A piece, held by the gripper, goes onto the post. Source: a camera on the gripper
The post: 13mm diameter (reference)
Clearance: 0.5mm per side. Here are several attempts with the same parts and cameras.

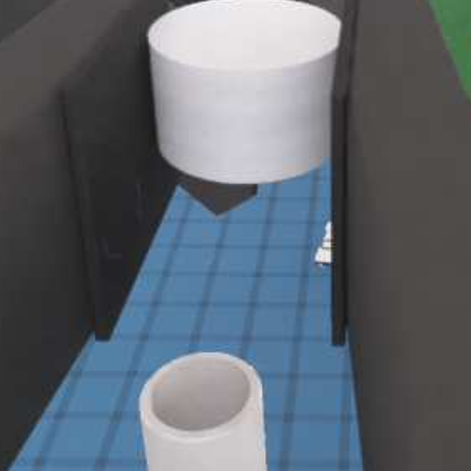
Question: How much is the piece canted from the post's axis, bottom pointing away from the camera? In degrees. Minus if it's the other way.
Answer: 0
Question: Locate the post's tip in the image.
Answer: (201, 392)
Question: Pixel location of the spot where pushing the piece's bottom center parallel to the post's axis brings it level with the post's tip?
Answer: (263, 366)
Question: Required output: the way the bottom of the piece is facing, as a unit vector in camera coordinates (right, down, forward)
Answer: [-0.04, 0.89, 0.46]

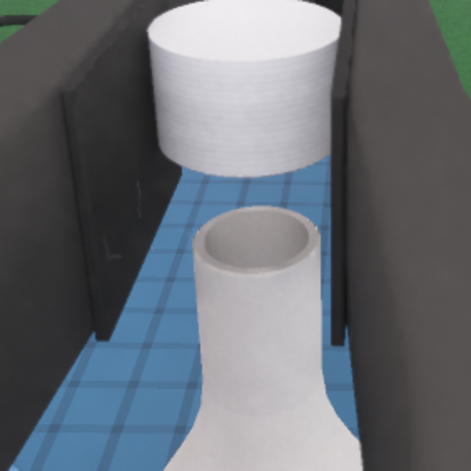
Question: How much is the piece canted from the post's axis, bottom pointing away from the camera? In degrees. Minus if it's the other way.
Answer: 0
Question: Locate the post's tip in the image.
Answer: (256, 237)
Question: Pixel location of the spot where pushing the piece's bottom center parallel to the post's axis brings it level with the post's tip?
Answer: (256, 237)
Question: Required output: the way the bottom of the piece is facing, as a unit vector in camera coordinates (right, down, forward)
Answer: [-0.02, 0.91, 0.42]

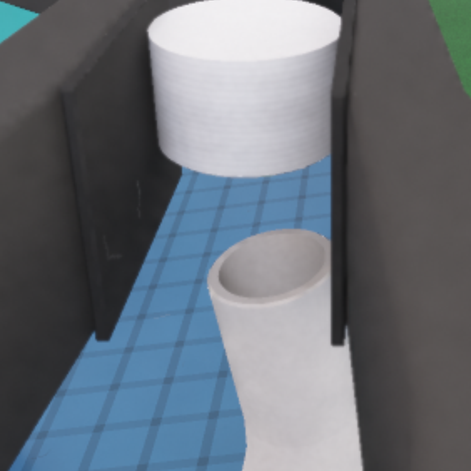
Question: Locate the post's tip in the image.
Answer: (272, 264)
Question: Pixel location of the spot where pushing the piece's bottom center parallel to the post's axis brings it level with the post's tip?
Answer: (276, 242)
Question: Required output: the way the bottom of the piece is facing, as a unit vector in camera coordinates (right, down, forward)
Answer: [-0.02, 0.91, 0.42]

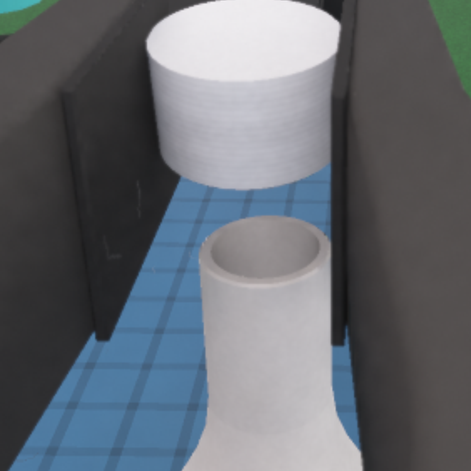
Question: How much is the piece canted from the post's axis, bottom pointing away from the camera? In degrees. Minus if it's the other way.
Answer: 7
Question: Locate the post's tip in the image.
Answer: (265, 247)
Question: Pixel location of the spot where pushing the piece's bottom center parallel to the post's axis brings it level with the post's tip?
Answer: (256, 230)
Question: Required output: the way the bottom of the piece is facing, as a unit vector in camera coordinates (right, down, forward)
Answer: [-0.02, 0.87, 0.50]
